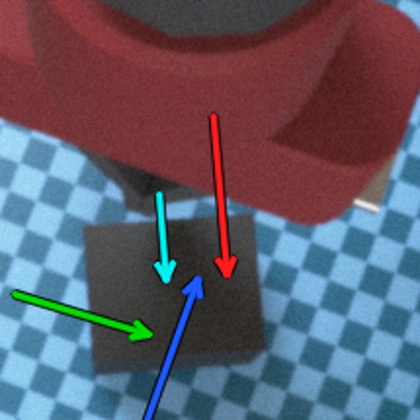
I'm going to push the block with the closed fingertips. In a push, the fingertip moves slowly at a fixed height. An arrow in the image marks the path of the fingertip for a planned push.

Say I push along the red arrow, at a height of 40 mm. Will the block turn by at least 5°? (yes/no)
yes

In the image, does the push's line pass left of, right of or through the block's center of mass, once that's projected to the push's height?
Right of it

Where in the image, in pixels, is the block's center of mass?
[170, 297]

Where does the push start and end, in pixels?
From [213, 116] to [227, 274]
